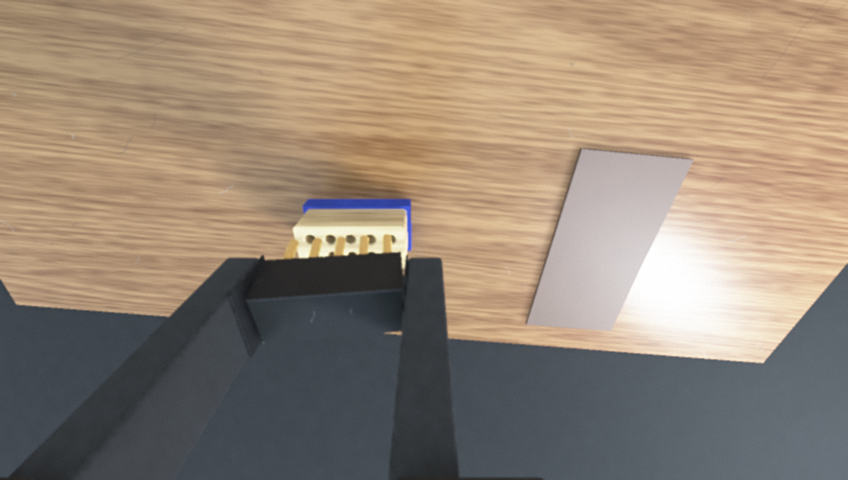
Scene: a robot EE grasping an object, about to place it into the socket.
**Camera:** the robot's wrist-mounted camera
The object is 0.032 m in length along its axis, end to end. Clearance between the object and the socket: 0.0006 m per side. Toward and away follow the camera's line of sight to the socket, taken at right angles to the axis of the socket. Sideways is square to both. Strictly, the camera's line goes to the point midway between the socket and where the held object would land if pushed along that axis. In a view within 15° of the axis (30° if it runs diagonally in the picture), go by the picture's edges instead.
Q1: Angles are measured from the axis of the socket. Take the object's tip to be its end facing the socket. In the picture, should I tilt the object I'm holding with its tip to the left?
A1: No

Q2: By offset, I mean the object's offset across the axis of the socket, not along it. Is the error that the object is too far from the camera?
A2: No

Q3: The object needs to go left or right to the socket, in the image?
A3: Right

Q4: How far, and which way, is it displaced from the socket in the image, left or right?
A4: 3 mm left

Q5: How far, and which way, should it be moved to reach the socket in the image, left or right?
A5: 3 mm right

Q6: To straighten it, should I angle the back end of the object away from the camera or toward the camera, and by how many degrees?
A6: Toward the camera, 2.5 degrees
